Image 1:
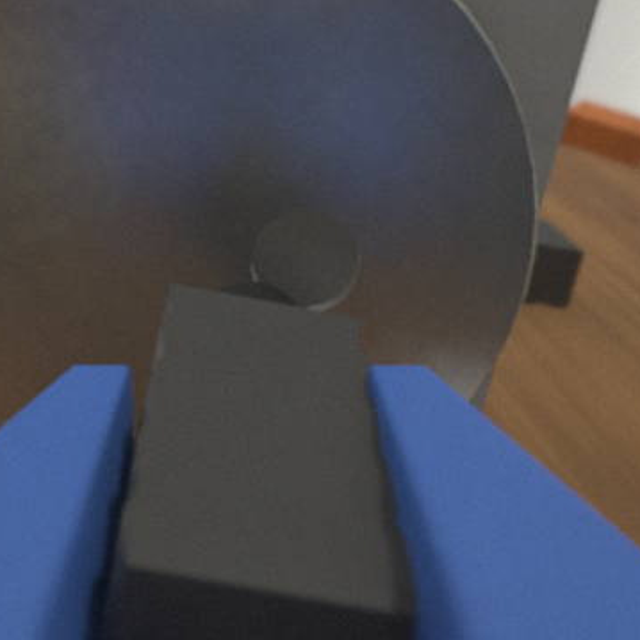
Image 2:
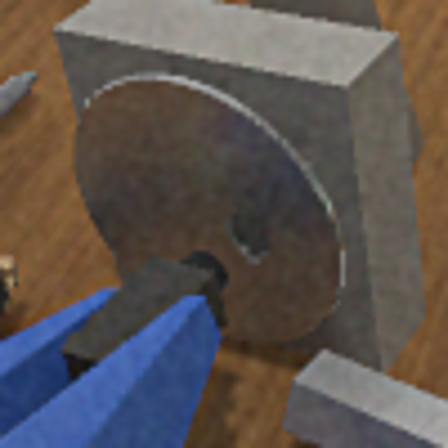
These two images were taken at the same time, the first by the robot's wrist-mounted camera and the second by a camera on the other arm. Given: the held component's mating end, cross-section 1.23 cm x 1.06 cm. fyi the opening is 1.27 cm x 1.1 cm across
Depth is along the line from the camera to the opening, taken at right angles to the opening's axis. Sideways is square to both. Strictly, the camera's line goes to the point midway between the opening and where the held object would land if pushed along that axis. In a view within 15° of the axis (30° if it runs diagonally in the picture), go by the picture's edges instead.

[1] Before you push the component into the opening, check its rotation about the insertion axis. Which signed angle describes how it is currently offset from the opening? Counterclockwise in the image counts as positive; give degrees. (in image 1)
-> +2°
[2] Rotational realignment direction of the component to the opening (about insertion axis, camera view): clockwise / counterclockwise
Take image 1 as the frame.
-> clockwise
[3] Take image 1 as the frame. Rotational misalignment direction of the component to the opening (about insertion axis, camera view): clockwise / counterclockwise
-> counterclockwise
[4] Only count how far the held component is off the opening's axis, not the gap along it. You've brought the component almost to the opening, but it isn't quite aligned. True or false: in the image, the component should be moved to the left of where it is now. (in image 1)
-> False
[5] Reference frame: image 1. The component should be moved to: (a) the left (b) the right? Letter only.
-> b
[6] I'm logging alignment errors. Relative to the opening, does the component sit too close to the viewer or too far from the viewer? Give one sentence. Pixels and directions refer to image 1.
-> It sits too far from the viewer.
